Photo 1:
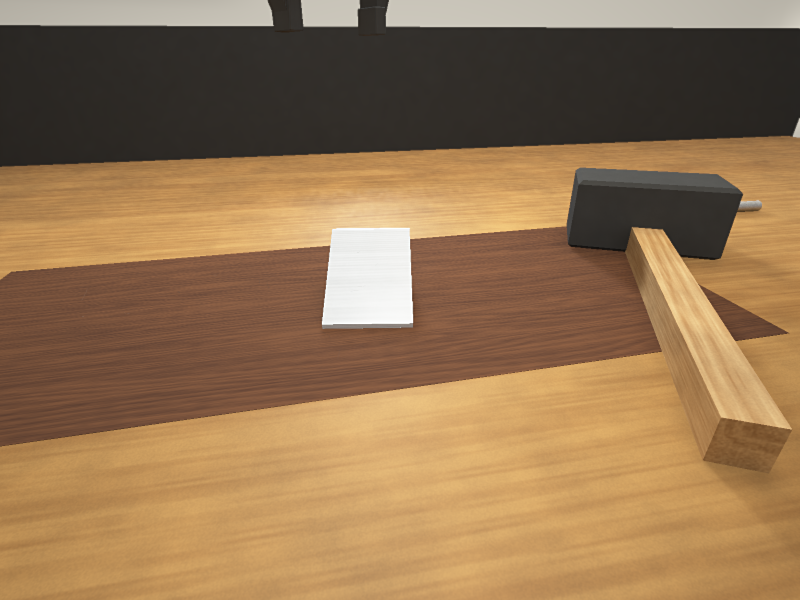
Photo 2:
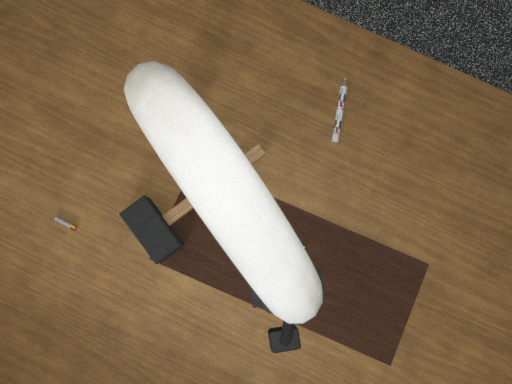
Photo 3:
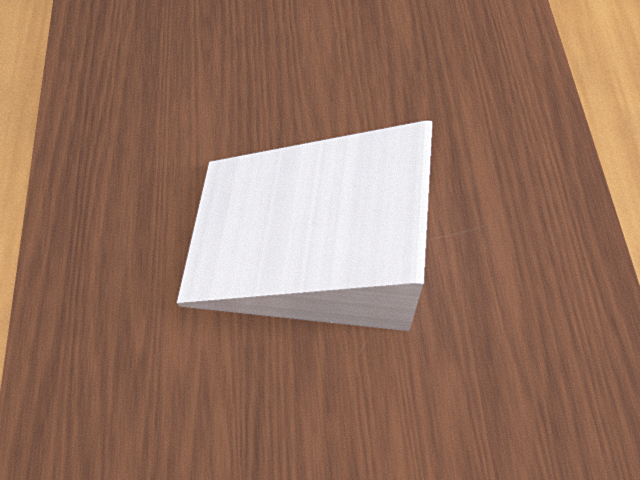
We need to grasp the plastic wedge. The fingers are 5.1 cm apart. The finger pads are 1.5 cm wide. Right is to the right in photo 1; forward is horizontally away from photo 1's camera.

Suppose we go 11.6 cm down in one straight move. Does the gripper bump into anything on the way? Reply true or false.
false
